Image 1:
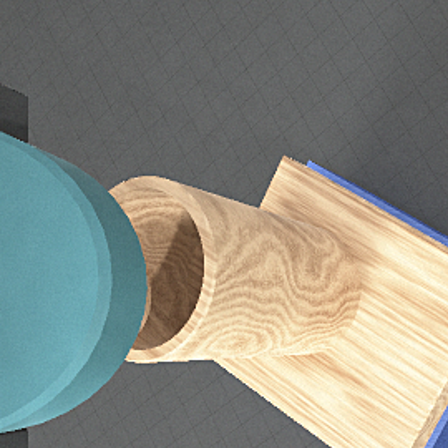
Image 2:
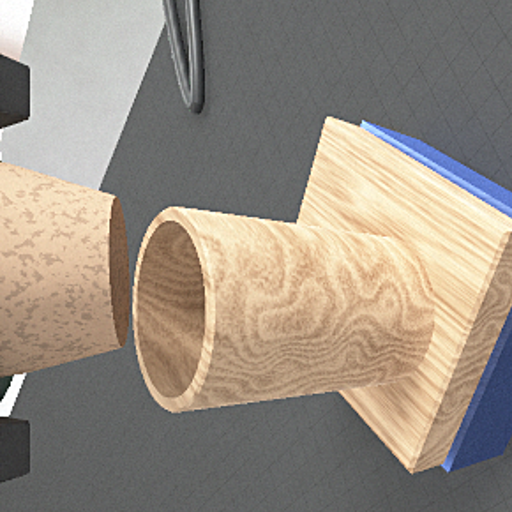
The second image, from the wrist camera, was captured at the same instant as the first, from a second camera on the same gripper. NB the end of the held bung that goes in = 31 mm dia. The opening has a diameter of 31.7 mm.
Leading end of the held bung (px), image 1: (79, 296)
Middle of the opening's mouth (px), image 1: (139, 269)
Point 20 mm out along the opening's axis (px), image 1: (5, 251)
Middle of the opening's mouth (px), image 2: (167, 309)
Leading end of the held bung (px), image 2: (120, 272)
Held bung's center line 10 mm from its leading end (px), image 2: (33, 270)
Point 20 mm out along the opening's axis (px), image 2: (3, 309)
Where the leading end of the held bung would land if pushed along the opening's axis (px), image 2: (176, 275)
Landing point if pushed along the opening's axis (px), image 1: (124, 299)

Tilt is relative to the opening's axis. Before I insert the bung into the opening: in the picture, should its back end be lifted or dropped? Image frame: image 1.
Dropped

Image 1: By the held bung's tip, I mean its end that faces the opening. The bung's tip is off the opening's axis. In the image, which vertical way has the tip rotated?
Down

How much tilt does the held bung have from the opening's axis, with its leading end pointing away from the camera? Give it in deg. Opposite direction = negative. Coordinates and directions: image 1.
20.4

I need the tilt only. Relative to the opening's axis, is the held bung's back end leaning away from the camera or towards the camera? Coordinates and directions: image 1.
Towards

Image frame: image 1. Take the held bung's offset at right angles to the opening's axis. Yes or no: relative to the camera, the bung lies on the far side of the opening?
Yes

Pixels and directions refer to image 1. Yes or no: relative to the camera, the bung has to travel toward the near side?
Yes

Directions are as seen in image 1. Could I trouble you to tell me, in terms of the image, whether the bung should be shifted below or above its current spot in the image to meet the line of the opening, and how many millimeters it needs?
Above, 6.3 mm

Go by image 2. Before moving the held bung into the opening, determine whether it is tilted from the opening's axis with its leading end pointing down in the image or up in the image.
Up

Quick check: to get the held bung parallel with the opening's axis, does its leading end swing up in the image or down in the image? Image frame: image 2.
Down
